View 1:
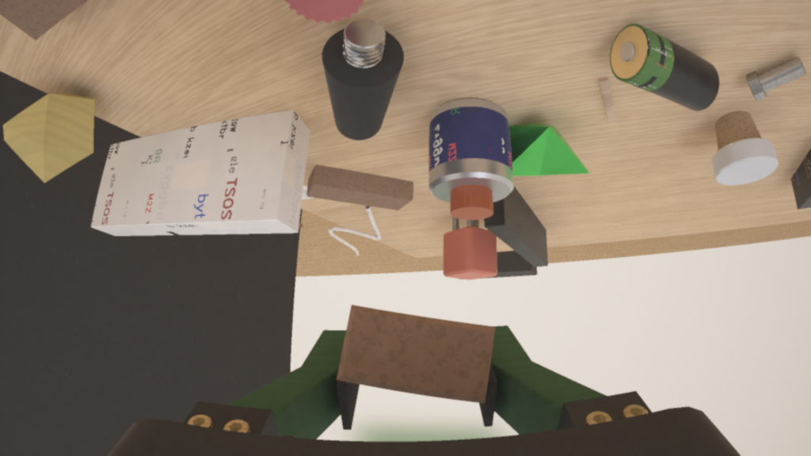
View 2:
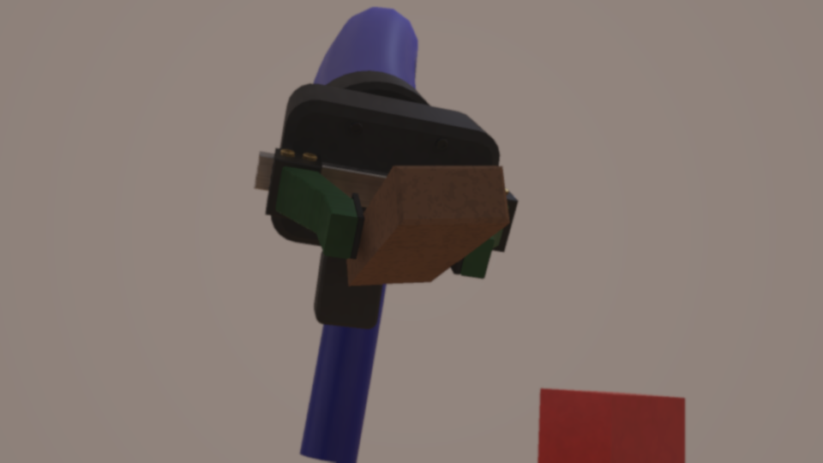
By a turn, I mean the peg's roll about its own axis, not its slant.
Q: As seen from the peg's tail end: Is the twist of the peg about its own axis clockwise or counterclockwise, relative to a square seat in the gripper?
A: Clockwise
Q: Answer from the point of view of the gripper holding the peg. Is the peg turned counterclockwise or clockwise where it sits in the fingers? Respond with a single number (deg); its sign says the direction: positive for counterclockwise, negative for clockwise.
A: -11
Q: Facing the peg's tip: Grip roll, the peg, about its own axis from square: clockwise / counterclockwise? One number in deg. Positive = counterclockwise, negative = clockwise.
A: 11
